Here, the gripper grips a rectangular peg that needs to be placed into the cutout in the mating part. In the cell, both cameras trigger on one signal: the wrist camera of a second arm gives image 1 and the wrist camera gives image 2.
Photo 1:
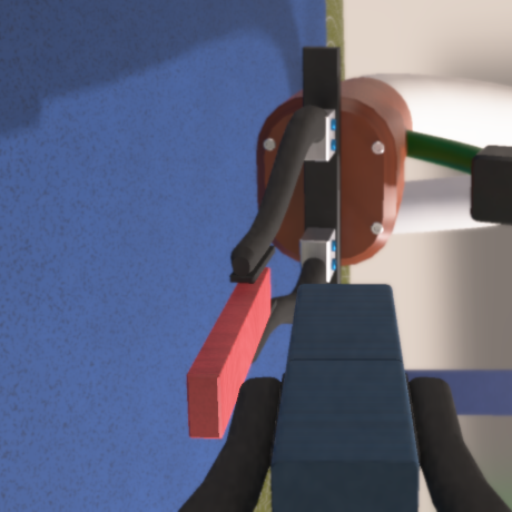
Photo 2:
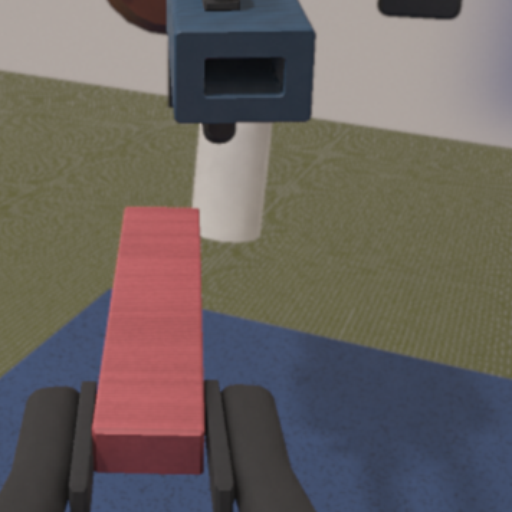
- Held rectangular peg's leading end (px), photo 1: (203, 407)
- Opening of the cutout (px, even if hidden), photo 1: (345, 344)
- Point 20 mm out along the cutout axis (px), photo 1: (345, 301)
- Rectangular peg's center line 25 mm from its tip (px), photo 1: (229, 353)
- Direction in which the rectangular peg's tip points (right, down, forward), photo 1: [-0.05, 0.21, -0.98]
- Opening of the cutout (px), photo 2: (244, 77)
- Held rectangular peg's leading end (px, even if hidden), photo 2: (162, 222)
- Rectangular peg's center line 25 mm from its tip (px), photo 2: (158, 289)
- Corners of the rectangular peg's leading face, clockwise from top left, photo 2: (127, 208), (197, 209), (196, 237), (128, 236)
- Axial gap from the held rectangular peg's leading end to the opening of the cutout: 1.8 mm
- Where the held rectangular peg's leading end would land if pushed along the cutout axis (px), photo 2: (162, 218)
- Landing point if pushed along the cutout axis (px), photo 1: (202, 412)
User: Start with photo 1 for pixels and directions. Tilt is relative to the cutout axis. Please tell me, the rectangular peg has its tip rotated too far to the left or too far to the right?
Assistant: Too far to the left.
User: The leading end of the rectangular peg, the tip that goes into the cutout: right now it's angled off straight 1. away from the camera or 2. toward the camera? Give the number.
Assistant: 2
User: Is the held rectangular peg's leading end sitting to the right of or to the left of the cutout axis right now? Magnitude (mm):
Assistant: 24.4 mm left
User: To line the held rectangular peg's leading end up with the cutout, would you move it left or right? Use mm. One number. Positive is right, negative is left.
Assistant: 24.4
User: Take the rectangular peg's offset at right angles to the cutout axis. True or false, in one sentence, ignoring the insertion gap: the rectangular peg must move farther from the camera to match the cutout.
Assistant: False, it must not move farther from the camera.
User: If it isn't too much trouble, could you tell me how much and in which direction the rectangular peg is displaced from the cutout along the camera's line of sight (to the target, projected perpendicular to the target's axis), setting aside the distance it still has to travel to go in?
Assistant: 19.2 mm away from the camera
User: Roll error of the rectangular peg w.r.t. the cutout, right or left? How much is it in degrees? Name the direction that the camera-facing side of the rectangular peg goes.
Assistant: 0.0°
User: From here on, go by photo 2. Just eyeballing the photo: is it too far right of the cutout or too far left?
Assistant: It's too far left.
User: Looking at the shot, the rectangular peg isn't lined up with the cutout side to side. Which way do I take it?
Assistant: Right
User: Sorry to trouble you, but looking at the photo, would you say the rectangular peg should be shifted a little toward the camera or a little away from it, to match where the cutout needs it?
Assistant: toward
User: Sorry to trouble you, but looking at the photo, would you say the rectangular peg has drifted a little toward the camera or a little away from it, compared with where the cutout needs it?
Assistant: away
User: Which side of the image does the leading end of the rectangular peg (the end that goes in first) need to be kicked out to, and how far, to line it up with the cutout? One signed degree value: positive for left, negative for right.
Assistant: 2.2°
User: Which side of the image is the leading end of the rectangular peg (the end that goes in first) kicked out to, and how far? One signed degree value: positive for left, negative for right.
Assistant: -2.2°
